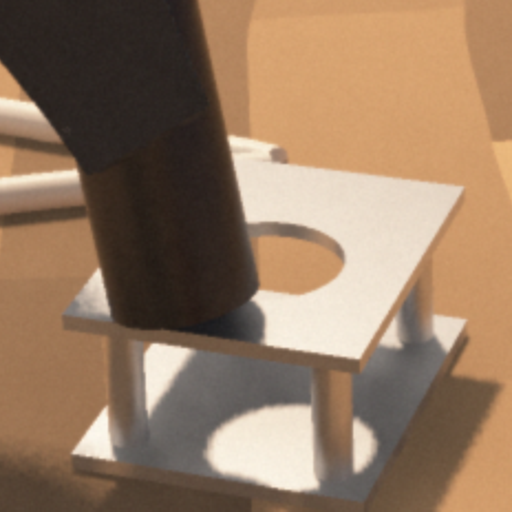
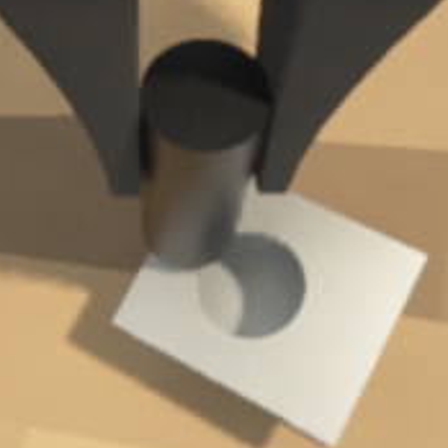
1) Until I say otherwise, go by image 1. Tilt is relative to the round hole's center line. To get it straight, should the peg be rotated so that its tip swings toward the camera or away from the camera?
Away from the camera
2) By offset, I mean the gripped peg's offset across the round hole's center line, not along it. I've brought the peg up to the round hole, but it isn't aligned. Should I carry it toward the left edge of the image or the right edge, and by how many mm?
The right edge, 9.9 mm
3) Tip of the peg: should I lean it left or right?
Left.
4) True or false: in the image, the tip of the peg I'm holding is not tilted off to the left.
True
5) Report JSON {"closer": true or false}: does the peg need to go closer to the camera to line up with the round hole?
{"closer": false}
